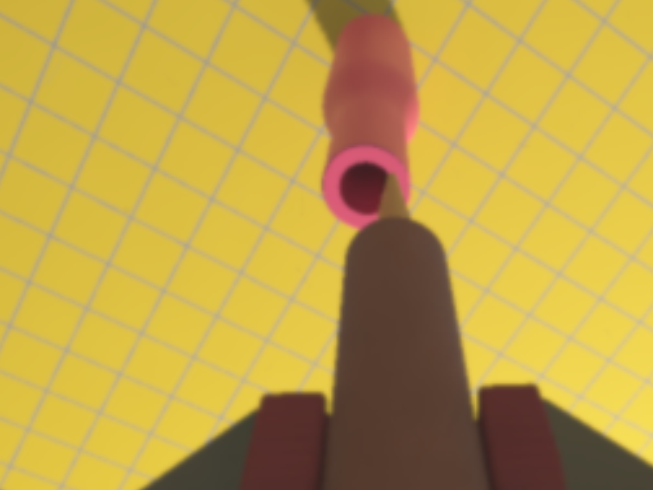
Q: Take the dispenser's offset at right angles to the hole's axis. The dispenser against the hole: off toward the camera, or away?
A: toward the camera
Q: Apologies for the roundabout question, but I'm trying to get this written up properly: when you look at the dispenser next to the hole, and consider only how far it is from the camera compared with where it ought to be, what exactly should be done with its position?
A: Move it farther from the camera
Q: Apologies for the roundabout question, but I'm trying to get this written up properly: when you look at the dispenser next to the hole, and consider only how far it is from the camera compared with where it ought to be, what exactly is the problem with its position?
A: It's too close to the camera
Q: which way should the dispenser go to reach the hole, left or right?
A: left
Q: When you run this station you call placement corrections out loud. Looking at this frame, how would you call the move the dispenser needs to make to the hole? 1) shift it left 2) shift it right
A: 1
